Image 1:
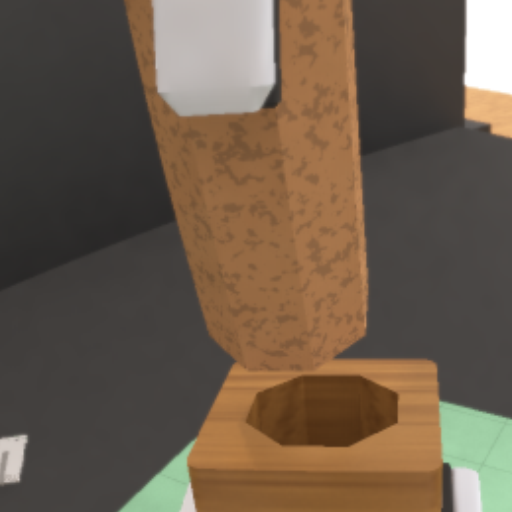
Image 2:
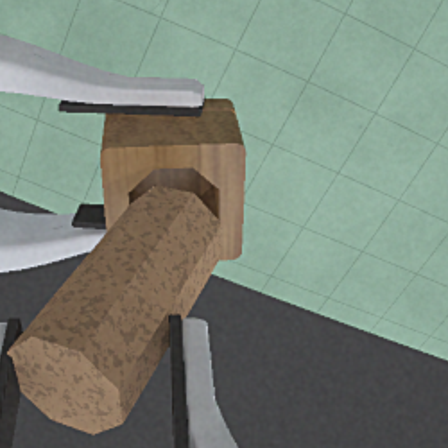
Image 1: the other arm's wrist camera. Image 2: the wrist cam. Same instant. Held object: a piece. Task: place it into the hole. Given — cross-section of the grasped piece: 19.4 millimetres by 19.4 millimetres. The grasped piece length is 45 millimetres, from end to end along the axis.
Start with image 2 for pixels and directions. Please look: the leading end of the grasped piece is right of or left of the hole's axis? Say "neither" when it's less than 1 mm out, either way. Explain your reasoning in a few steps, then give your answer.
Leading end at [175, 230], hole at [174, 207]
Gap along the axis ≈ 13.7 mm
Pushed straight in, it lands at [173, 193]
Its miss has a component of 0.6 px left
Scale that way ≈ 4.6 px/mm
Offset = 0.6 / 4.6 = 0.1 mm
=> neither

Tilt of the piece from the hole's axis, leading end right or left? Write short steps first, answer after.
Leading end at [175, 230]
30 mm back along its center line: [107, 327]
If it were straight, that would be at [181, 336]
The difference has a component of 74.6 px left
At about 6.04 px/mm, that's 74.6 / 6.04 = 12.4 mm
Its rear end leans asin(12.4 / 30) = 24° that way, so its leading end points right
=> Right

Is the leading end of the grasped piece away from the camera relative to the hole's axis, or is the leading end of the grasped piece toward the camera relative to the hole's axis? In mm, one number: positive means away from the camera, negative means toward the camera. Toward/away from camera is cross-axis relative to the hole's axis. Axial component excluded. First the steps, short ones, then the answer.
Image 2: leading end at [175, 230], hole at [174, 207]
Image 1: leading end at [289, 311], hole at [323, 407]
Let g be the gap along the axis, d the offset away from image 2's camera, and s the offset to the right in image 2
s ≈ -0.1 mm
In image 2 it looks 4.6 mm out along the axis: 0.55 g + 0.83 d = 4.6
In image 1 it looks 12.2 mm out along the axis: 0.88 g - 0.05 d + 0.47 s = 12.2
Solving: g = 13.7 mm, d = -3.5 mm
=> -3.5

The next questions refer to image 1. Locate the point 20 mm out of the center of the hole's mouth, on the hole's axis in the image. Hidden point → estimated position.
[315, 263]

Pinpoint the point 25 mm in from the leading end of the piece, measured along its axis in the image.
[262, 142]

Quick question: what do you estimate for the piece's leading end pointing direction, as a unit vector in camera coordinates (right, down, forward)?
[0.00, 0.66, 0.75]

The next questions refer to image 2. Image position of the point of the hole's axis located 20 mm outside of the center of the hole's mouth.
[178, 264]

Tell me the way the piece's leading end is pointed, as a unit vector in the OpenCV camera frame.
[0.39, -0.50, 0.77]

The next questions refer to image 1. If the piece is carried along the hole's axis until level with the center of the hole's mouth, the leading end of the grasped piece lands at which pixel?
[296, 408]
